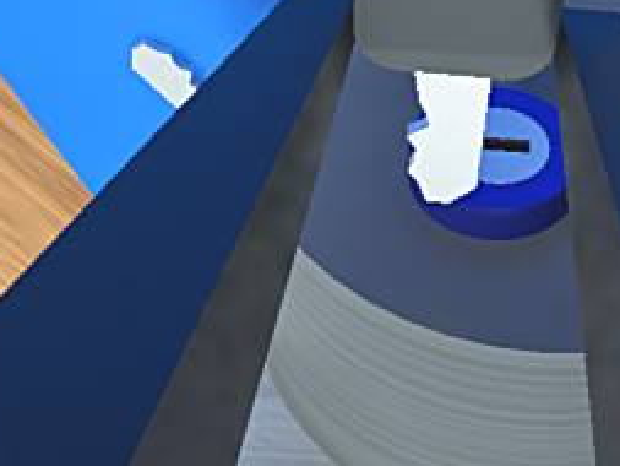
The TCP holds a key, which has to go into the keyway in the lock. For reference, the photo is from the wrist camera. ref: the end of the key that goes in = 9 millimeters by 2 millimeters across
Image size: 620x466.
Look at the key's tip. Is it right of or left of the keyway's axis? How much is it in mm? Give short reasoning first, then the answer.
Tip at [437, 195], keyway at [496, 144]
Gap along the axis ≈ 6.7 mm
Pushed straight in, it lands at [434, 232]
Its miss has a component of 52.2 px left
Scale that way ≈ 7.5 px/mm
Offset = 52.2 / 7.5 = 7.0 mm
Final answer: Left, 7.0 mm
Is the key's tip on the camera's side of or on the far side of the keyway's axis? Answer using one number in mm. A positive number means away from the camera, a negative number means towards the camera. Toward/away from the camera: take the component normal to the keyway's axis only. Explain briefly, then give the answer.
Tip at [437, 195], keyway at [496, 144]
Gap along the axis ≈ 6.7 mm
Pushed straight in, it lands at [434, 232]
Its miss has a component of 93.0 px towards the camera
Scale that way ≈ 5.48 px/mm
Offset = 93.0 / 5.48 = 17.0 mm
Final answer: -17.0
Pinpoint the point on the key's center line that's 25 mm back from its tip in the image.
[454, 39]
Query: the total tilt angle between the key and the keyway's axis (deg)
1°
